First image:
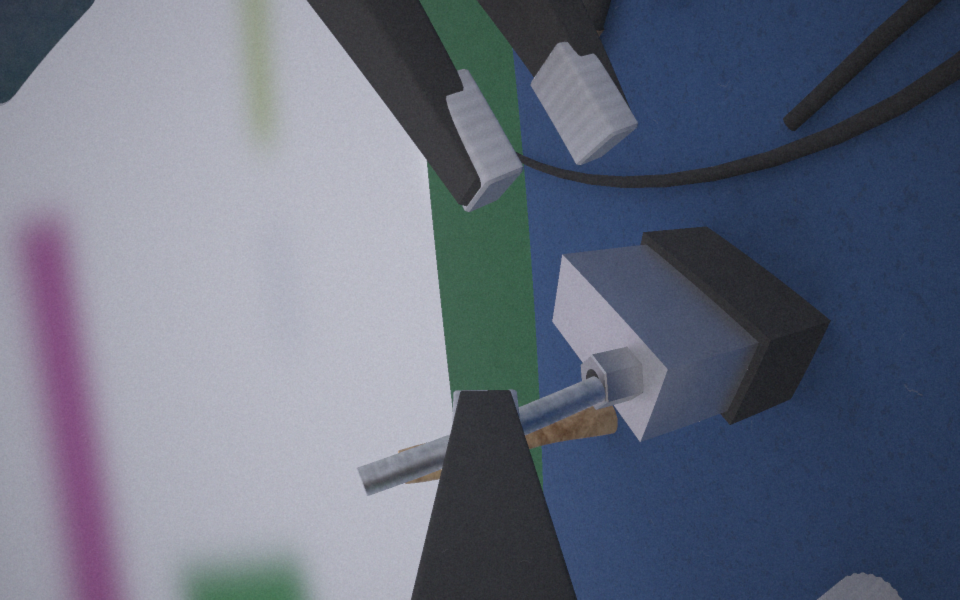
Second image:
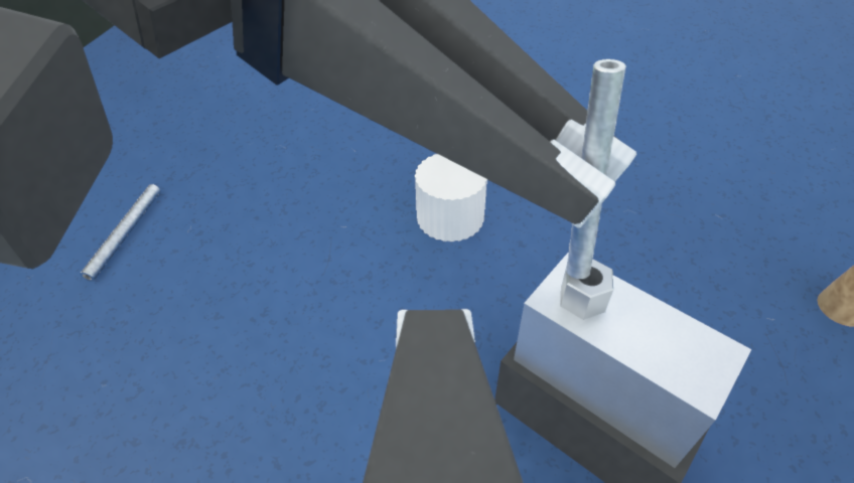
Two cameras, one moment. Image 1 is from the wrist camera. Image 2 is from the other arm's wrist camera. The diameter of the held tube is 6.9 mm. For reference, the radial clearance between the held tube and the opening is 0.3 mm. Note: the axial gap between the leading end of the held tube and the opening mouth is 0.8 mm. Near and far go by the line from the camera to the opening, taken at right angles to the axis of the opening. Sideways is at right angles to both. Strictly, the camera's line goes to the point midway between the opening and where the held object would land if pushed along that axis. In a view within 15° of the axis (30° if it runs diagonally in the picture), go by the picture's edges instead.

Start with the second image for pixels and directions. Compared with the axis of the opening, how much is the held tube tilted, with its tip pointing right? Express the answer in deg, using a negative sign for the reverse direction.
+5
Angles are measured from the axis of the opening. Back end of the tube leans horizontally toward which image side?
Left
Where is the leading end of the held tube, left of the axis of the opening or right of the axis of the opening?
left
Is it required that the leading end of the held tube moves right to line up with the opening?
yes
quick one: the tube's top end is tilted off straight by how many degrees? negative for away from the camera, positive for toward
-7°
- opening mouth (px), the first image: (593, 382)
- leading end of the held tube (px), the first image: (597, 388)
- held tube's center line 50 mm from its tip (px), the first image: (414, 463)
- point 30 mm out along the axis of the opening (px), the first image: (485, 407)
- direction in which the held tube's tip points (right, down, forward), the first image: [0.90, -0.28, 0.32]
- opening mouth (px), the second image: (590, 275)
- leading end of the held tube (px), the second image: (578, 270)
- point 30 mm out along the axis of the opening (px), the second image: (613, 202)
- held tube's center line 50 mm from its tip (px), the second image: (601, 116)
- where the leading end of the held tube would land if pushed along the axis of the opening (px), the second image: (577, 272)
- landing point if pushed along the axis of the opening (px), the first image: (600, 388)
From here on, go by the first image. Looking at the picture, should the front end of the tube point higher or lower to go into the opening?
lower
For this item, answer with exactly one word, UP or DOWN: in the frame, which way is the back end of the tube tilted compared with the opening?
DOWN
